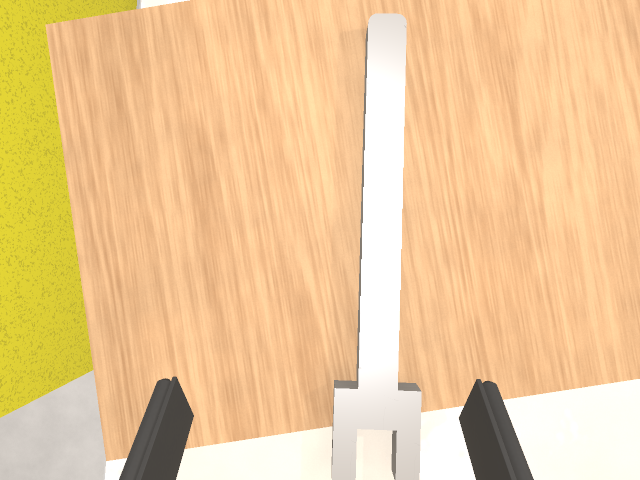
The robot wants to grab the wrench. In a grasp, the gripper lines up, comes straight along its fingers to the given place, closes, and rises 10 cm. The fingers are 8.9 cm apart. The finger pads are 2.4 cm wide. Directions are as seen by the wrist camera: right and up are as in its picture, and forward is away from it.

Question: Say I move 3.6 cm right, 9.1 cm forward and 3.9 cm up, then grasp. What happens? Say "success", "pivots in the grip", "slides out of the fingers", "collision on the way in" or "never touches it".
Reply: success

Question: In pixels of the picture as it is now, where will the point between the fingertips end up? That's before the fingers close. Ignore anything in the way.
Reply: (387, 260)

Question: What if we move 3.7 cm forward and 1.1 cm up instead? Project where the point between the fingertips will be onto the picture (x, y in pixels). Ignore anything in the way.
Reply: (324, 334)

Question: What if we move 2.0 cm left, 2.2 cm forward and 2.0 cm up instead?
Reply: (270, 318)
